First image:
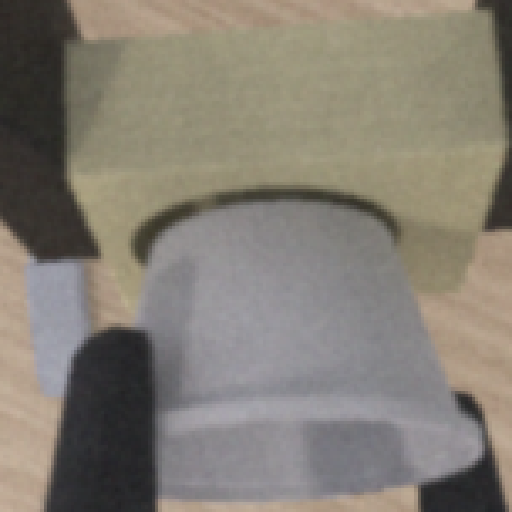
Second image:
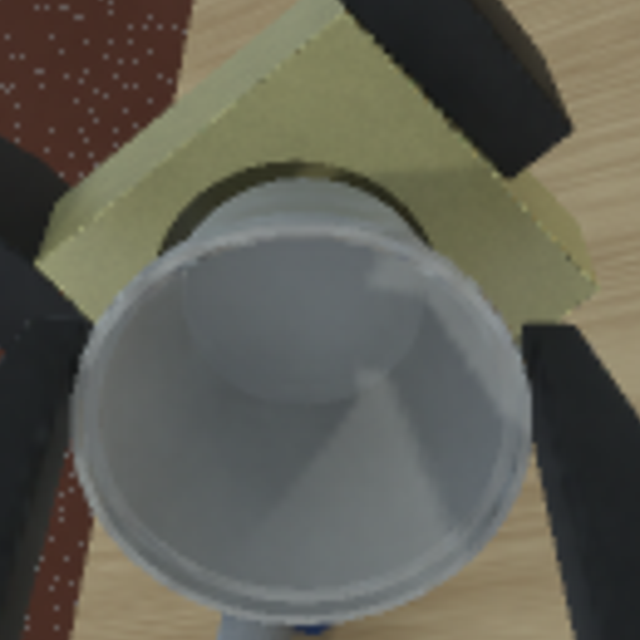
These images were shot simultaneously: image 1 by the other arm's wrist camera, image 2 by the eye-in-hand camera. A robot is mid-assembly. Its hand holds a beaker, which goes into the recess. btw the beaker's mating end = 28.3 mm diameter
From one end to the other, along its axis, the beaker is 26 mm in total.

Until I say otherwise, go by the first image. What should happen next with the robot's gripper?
It's lined up and straight, so push it straight in.
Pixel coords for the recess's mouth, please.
(265, 244)
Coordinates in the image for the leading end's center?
(271, 250)
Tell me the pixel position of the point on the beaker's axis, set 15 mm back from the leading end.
(278, 372)
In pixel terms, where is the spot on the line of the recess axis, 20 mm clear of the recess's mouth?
(274, 408)
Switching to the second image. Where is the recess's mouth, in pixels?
(296, 292)
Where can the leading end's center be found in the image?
(304, 295)
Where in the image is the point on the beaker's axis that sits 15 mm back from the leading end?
(303, 369)
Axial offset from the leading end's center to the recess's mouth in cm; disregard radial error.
0.06 cm
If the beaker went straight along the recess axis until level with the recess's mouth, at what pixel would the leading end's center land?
(304, 292)
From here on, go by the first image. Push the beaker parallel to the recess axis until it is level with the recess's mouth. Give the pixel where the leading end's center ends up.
(271, 245)
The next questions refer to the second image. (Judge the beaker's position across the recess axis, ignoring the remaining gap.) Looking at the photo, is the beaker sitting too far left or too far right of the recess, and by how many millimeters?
Too far right, 0.9 mm
